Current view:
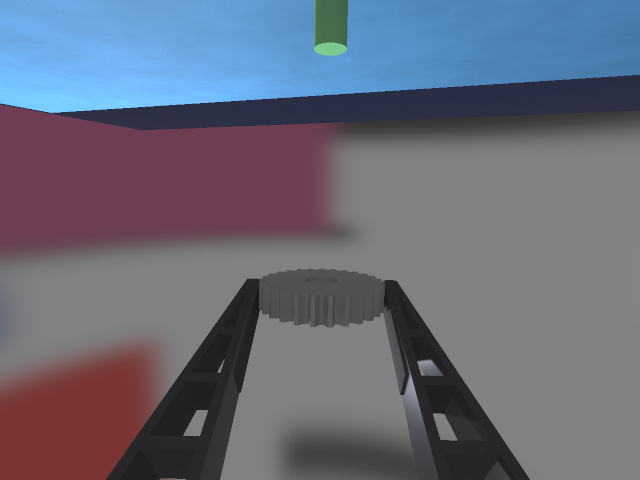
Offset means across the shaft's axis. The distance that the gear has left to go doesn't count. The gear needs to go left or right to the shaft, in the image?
Right

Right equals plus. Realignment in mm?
2 mm

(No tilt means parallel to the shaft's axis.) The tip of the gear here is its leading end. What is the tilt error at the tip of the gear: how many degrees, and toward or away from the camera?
6° away from the camera

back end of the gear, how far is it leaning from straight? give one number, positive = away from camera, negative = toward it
-6°

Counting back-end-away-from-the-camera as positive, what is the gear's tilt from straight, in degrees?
-6 degrees

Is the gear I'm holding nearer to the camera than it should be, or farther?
It's nearer than it should be.
